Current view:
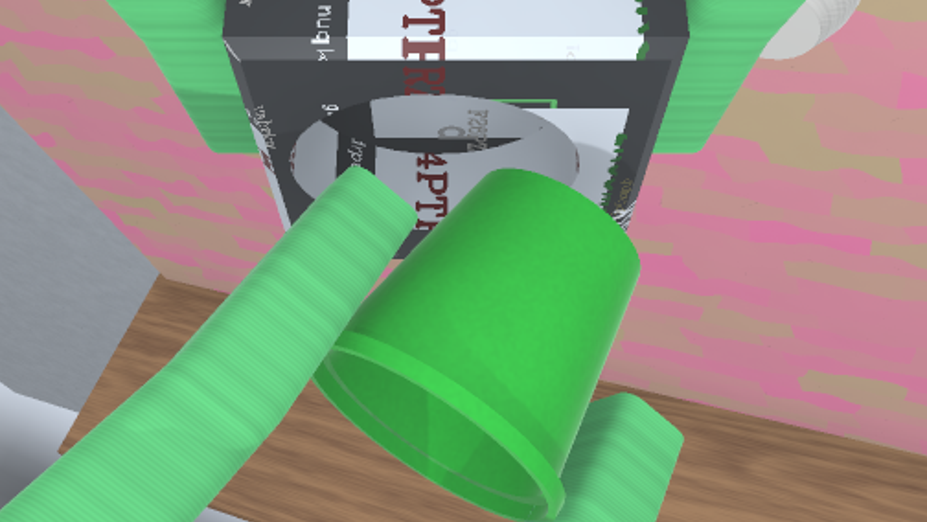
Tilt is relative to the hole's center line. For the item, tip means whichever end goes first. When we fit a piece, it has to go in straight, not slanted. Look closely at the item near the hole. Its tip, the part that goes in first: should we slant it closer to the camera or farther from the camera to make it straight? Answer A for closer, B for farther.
A
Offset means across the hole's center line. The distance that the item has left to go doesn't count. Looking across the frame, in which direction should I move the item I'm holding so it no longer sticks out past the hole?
To the left.
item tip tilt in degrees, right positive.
32
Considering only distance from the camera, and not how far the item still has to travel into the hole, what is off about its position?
It is too far from the camera
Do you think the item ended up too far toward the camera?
No
